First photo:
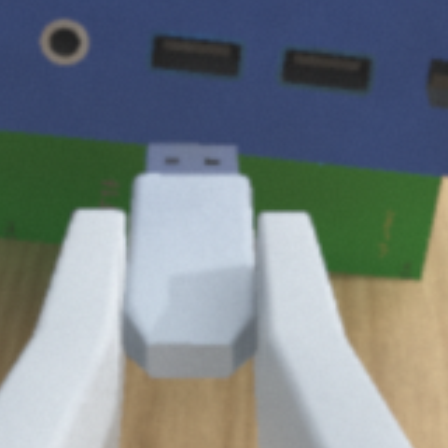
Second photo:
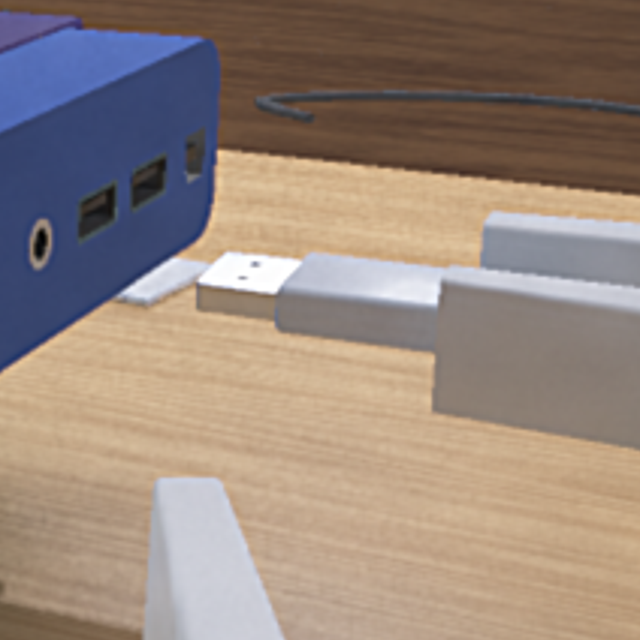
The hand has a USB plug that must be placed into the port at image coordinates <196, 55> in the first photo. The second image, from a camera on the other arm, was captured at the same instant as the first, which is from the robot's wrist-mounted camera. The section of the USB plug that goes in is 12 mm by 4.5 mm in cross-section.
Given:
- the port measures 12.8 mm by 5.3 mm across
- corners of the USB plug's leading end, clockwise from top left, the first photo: (147, 143), (236, 144), (235, 174), (147, 173)
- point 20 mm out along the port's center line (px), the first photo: (195, 109)
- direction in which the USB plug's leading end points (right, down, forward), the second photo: [-0.88, -0.19, 0.43]
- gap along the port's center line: 17.6 mm

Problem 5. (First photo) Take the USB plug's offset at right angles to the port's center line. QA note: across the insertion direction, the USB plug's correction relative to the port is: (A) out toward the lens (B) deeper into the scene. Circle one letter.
A
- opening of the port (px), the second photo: (97, 211)
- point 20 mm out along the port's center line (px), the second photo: (228, 226)
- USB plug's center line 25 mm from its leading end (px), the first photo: (191, 245)
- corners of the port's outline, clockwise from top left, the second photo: (79, 203), (115, 183), (114, 218), (78, 240)
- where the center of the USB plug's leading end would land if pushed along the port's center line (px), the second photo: (97, 267)
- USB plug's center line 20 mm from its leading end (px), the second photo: (348, 299)
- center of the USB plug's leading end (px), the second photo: (211, 281)
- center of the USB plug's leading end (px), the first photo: (191, 159)
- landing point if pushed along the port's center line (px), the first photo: (192, 109)

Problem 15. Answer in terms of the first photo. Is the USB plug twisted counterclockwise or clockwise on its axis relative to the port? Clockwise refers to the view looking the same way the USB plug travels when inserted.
counterclockwise
